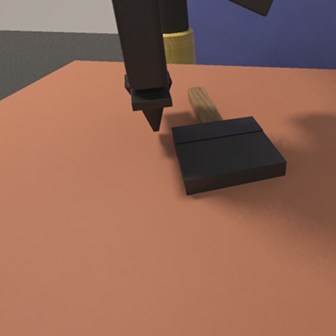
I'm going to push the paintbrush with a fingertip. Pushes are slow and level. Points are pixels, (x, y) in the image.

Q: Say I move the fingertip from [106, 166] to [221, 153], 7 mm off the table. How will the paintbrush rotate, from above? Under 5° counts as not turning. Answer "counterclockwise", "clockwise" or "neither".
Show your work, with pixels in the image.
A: In the image, it goes mostly right.
The center of mass is at [217, 135].
The push's line passes below the center of mass.
Pushing right, below the center of mass, turns it counterclockwise.
Answer: counterclockwise
